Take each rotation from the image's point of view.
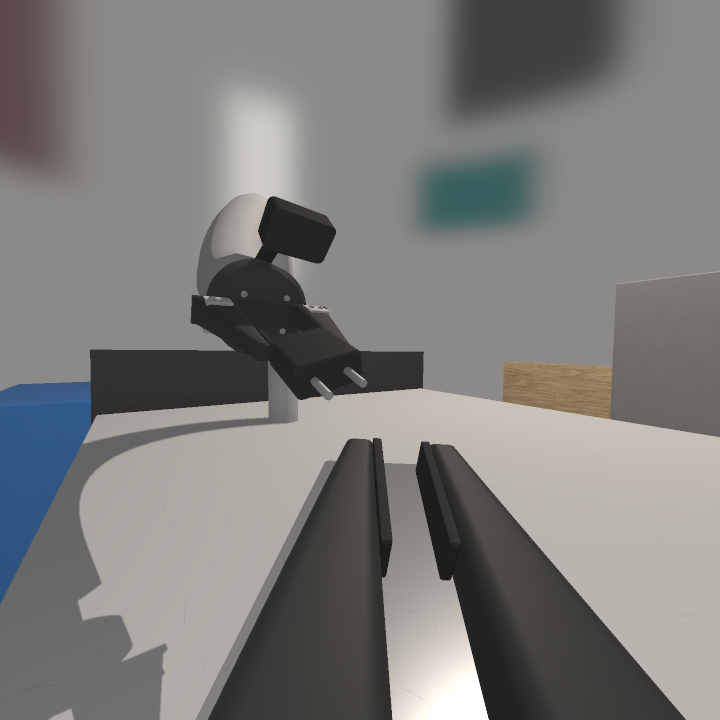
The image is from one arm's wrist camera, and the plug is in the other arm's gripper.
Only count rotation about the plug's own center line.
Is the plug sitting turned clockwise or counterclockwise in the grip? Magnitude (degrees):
Counterclockwise, 16°
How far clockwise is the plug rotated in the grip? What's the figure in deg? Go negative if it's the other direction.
-16
